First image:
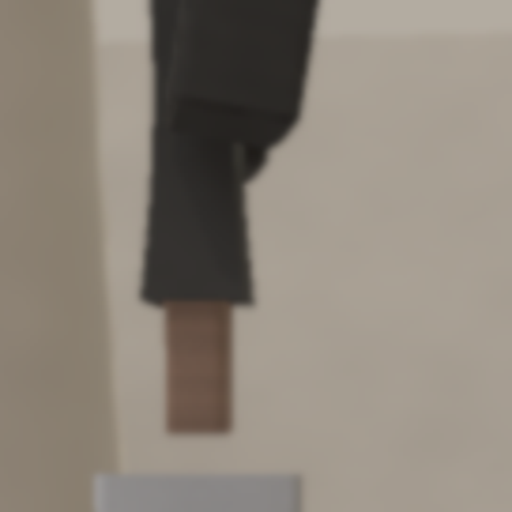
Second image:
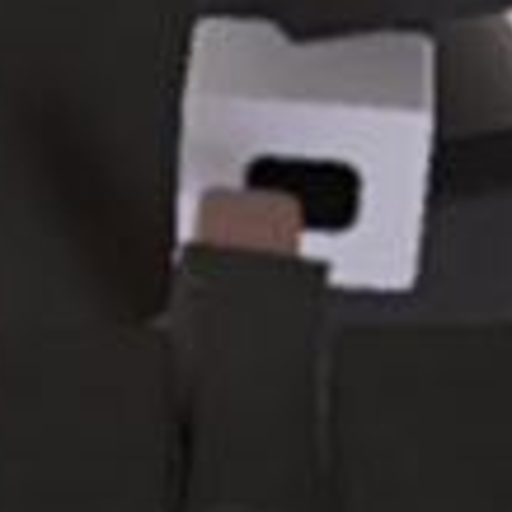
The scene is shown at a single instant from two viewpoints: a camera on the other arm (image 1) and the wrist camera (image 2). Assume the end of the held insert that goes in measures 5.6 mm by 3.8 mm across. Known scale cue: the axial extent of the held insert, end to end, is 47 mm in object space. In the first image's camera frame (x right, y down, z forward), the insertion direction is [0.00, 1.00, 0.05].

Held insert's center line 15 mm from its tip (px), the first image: [198, 187]
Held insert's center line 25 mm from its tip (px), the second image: [250, 499]
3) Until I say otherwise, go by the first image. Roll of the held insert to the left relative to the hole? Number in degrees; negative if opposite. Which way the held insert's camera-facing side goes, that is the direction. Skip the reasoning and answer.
7
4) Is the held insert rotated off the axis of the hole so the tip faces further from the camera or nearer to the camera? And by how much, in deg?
Further, 4°
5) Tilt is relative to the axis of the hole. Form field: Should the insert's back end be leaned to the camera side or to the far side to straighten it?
The back end should be leaned 4° to the far side.
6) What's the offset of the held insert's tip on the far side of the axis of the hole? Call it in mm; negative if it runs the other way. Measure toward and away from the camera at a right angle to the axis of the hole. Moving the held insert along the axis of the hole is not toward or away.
3.0
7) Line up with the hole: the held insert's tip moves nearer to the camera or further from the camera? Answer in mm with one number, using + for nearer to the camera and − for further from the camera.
3.0
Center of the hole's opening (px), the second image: [301, 194]
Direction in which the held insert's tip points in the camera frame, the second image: [0.00, -0.63, 0.78]
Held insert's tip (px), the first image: [199, 434]
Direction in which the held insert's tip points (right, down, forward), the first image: [0.00, 0.99, 0.12]
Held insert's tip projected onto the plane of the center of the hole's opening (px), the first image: [199, 481]
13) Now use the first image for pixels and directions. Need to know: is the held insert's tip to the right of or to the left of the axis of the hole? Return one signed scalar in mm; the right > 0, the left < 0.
0.1
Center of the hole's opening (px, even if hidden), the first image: [197, 479]
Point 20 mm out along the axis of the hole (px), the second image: [284, 405]
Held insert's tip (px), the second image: [245, 216]
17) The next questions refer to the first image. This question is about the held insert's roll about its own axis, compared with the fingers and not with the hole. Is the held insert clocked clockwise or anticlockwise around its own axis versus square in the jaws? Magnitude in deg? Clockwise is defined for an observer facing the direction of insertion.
Clockwise, 11°
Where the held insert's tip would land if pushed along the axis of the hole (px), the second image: [248, 188]
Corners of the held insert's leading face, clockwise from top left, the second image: [201, 181], [301, 195], [288, 251], [190, 237]
